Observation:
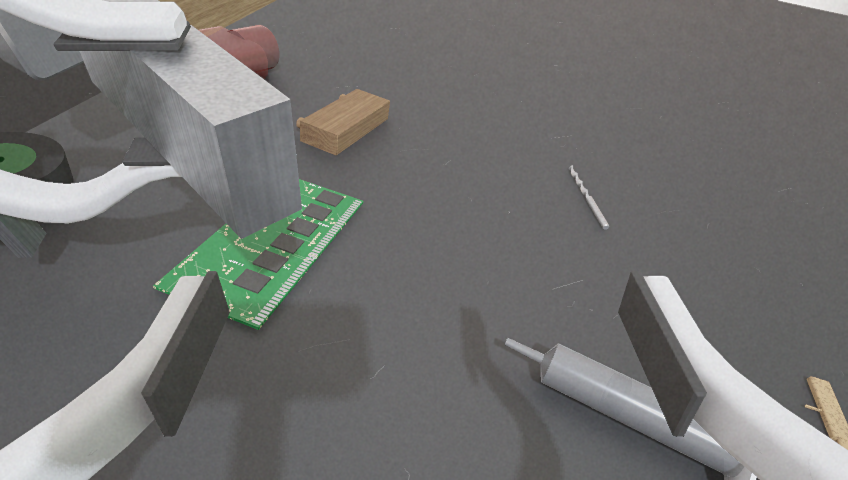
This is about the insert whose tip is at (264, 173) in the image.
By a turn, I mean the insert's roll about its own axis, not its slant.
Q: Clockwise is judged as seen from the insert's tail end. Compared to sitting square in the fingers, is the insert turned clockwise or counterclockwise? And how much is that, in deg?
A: 6.3° counterclockwise
